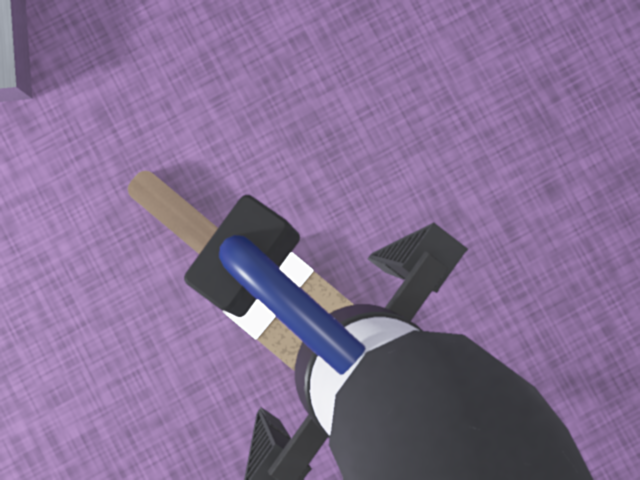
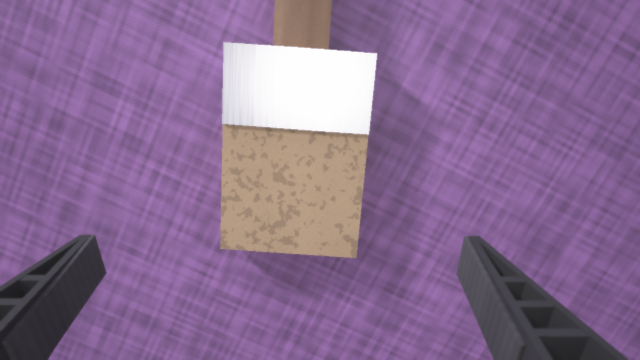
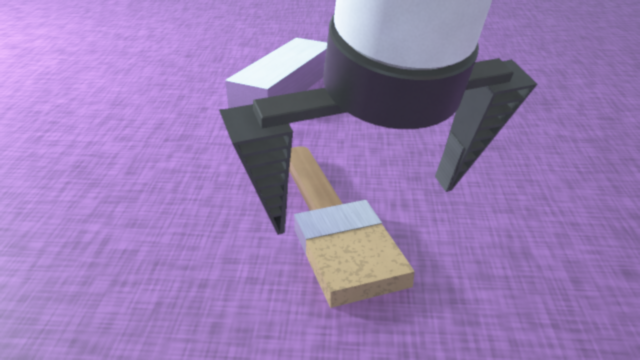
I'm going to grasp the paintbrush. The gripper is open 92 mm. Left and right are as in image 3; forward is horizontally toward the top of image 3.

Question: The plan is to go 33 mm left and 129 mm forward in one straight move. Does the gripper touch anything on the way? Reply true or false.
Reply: false
